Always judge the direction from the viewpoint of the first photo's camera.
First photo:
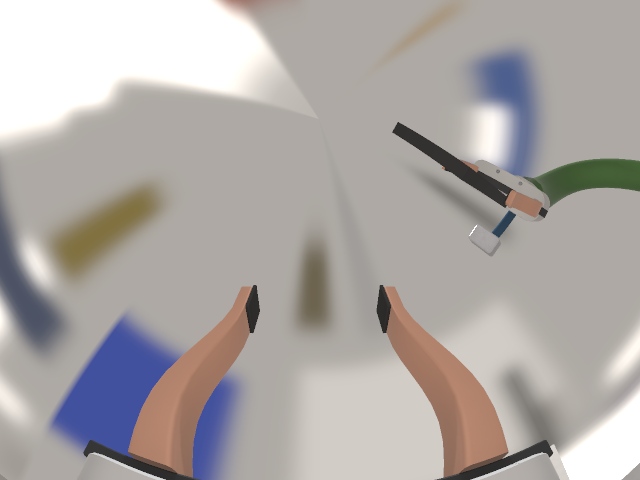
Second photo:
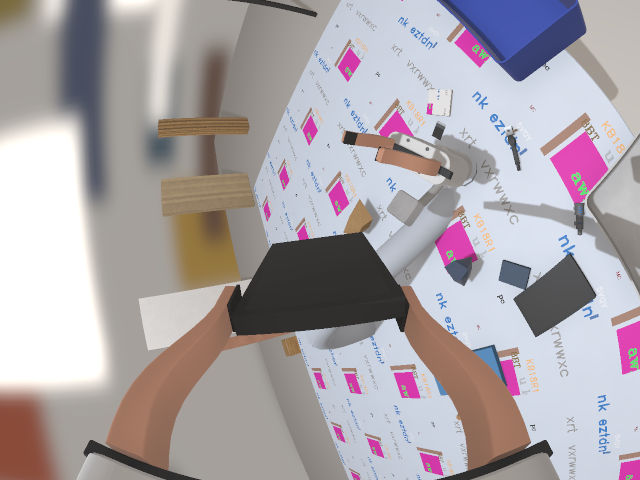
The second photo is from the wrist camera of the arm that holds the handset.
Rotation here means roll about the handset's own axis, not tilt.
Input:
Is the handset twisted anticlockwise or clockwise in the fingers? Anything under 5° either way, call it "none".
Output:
Clockwise
